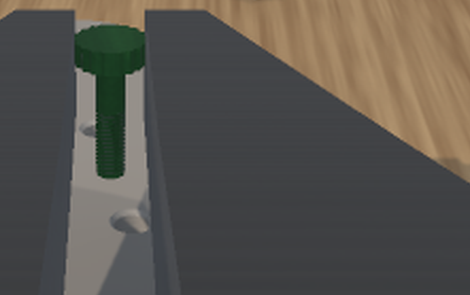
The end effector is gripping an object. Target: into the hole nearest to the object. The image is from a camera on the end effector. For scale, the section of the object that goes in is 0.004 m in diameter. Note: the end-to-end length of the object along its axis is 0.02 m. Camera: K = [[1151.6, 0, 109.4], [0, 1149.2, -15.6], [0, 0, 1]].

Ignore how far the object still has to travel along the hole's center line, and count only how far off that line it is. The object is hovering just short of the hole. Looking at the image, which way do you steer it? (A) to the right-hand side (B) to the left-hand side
A
